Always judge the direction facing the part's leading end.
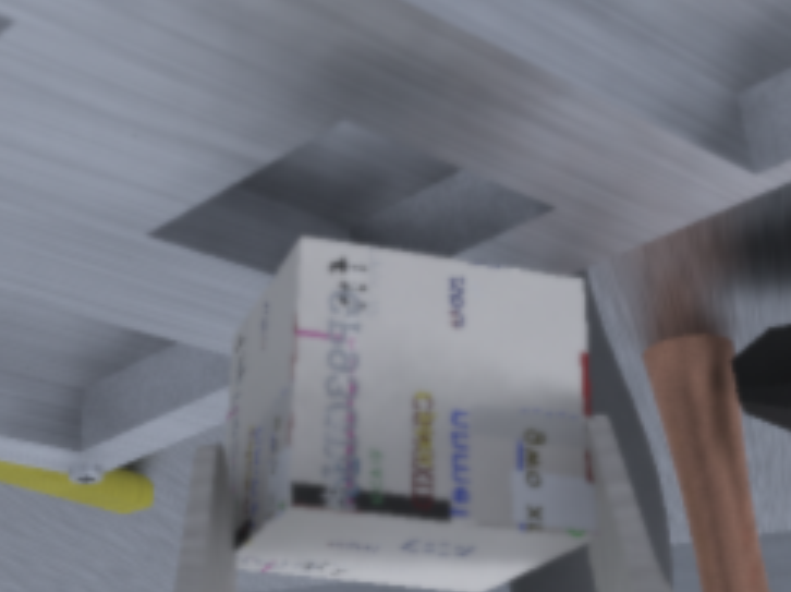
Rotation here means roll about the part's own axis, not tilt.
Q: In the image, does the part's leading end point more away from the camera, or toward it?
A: Away

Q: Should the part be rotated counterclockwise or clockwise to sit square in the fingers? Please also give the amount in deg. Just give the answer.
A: 20 degrees clockwise

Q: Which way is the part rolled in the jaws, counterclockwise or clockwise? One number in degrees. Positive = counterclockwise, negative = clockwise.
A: 20
